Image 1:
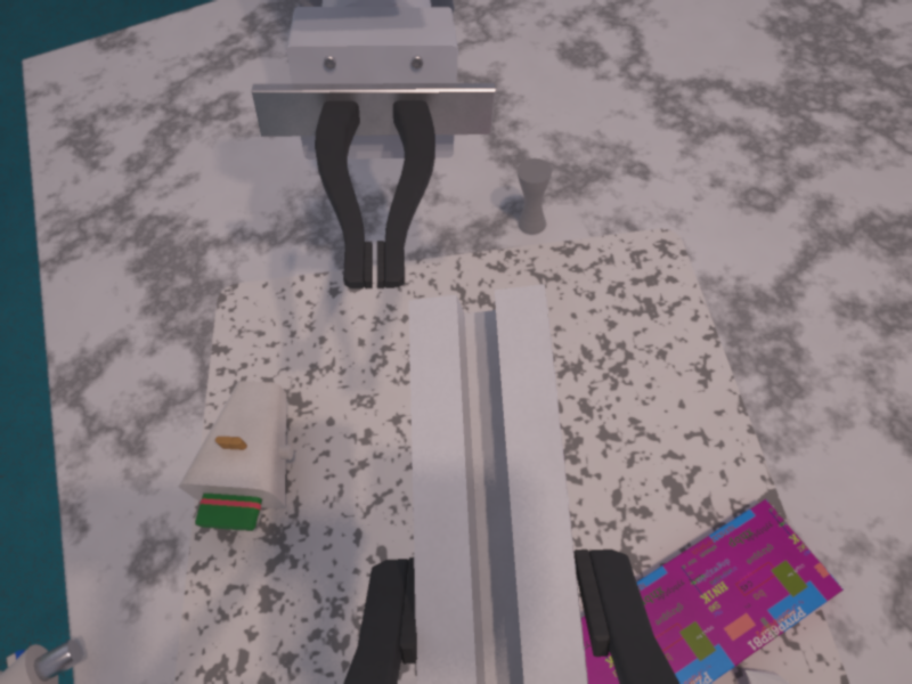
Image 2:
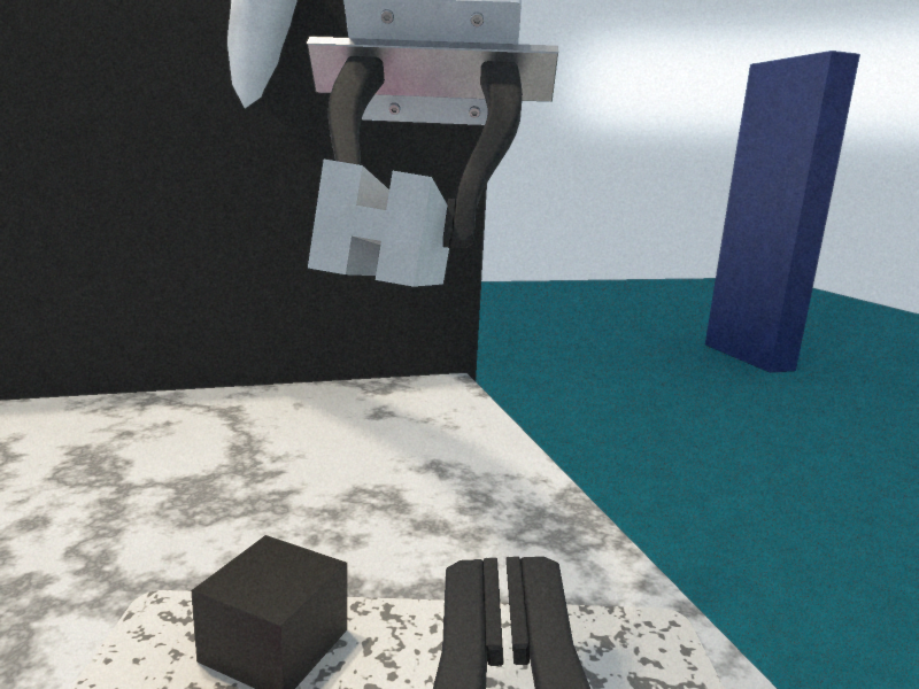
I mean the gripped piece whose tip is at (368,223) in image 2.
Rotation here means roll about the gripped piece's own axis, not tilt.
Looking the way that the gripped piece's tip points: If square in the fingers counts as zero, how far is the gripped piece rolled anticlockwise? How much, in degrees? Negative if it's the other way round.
7
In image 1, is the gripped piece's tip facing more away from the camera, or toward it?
away
